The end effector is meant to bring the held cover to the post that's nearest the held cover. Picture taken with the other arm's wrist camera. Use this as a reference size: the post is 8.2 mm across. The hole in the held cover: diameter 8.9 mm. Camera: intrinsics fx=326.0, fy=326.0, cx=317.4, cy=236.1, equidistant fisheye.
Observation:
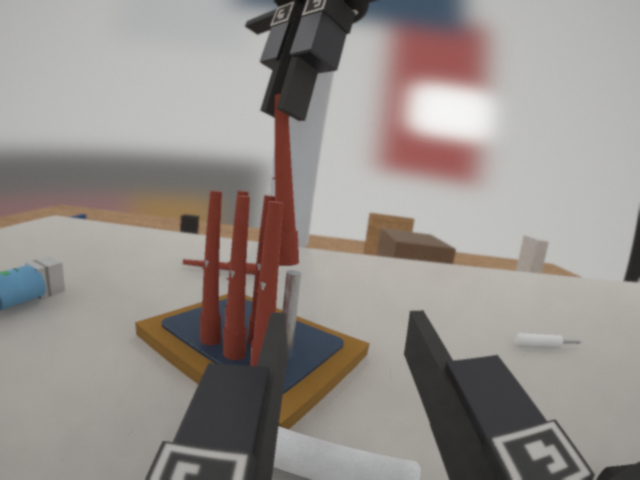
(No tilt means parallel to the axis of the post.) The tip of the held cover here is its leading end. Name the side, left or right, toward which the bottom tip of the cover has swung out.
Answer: right
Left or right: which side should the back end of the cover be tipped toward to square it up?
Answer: Right
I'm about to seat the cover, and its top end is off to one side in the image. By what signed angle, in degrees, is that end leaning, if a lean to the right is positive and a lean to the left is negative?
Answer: -8.9°
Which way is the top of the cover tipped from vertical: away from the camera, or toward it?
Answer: away
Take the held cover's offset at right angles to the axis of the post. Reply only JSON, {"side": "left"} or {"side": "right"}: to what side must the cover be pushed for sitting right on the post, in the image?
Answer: {"side": "right"}
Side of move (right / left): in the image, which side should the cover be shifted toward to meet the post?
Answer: Right
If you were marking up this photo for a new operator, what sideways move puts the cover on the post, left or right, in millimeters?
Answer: Right, 3.9 mm
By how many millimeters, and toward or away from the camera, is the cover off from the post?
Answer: 3.2 mm away from the camera.
